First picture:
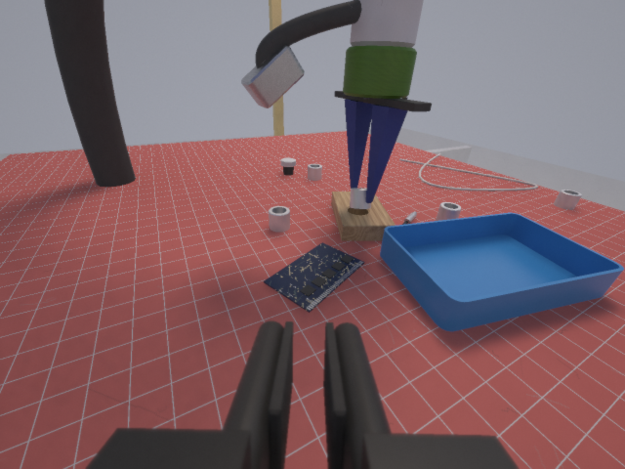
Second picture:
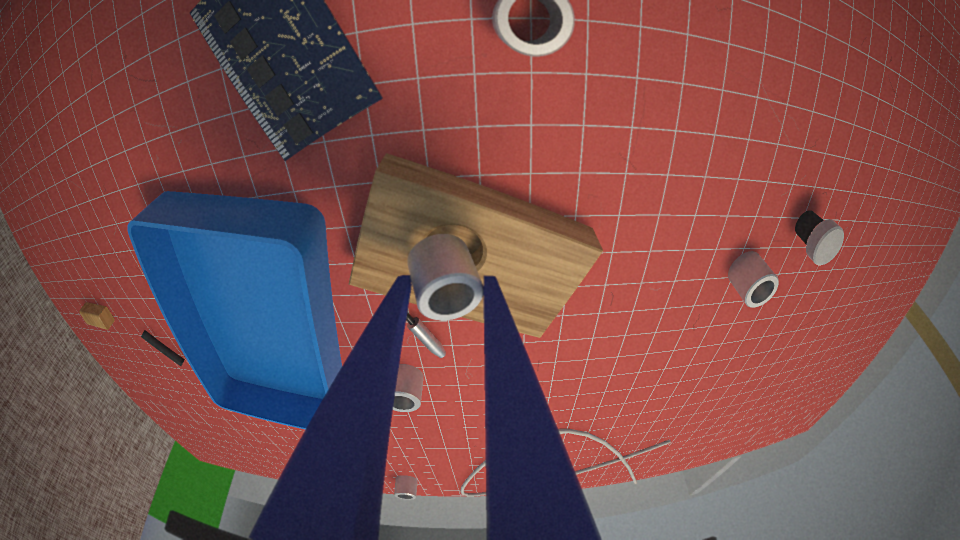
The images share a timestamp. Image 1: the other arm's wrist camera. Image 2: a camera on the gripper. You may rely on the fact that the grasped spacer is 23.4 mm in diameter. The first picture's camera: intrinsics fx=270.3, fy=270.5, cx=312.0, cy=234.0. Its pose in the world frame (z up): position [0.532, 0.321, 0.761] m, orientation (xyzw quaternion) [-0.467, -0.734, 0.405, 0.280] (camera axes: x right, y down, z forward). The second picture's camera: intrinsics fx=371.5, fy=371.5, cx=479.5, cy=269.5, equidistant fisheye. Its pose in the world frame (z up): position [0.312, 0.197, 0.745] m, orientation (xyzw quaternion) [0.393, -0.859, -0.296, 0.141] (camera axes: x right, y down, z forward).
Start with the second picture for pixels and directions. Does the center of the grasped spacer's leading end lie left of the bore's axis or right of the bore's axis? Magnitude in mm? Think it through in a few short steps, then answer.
Leading end at (438,258), bore at (452,253)
Gap along the axis ≈ 5.5 mm
Pushed straight in, it lands at (439,249)
Its miss has a component of 13.8 px left
Scale that way ≈ 2.58 px/mm
Offset = 13.8 / 2.58 = 5.3 mm
Final answer: Left, 5.3 mm
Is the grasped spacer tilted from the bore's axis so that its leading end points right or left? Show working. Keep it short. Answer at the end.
Leading end at (438,258)
20 mm back along its center line: (450,297)
If it were straight, that would be at (433,294)
The difference has a component of 17.7 px right
At about 2.98 px/mm, that's 17.7 / 2.98 = 5.9 mm
Its tail end leans asin(5.9 / 20) = 17° that way, so its leading end points left
Final answer: Left
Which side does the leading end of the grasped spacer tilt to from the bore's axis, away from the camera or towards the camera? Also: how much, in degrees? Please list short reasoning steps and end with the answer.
Leading end at (438,258)
20 mm back along its center line: (450,297)
If it were straight, that would be at (433,294)
The difference has a component of 3.6 px away from the camera
At about 2.2 px/mm, that's 3.6 / 2.2 = 1.6 mm
Its tail end leans asin(1.6 / 20) = 5° that way, so its leading end points towards the camera
Final answer: Towards, 5°
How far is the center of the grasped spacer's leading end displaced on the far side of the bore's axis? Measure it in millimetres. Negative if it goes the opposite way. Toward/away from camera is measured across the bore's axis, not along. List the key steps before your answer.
The second picture: leading end at (438,258), bore at (452,253)
The first picture: leading end at (360,207), bore at (358,209)
Let g be the gap along the axis, d the offset away from the second picture's camera, and s the offset to the right in the second picture
s ≈ -5.3 mm
In the second picture it looks 2.5 mm out along the axis: 0.58 g + 0.81 d + 0.03 s = 2.5
In the first picture it looks 2.9 mm out along the axis: 0.91 g + 0.2 d + 0.37 s = 2.9
Solving: g = 5.5 mm, d = -0.6 mm
Final answer: -0.6
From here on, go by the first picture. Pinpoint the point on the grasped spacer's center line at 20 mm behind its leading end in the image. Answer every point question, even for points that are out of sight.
(361,189)
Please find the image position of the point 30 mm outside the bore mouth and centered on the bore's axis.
(361,184)
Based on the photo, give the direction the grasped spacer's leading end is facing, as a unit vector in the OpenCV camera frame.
[-0.02, 0.97, 0.23]
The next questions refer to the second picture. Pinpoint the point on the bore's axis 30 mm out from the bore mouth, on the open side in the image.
(448,306)
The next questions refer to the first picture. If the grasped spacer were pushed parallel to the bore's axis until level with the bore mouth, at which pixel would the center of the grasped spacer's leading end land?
(359,212)
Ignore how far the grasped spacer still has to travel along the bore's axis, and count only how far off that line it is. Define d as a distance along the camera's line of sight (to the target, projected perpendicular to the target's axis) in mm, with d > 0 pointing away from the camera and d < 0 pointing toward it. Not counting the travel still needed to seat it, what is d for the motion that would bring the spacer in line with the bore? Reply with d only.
5.0
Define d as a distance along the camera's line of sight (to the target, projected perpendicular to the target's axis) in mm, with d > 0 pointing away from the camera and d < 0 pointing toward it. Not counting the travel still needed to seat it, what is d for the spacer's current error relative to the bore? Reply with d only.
-5.0
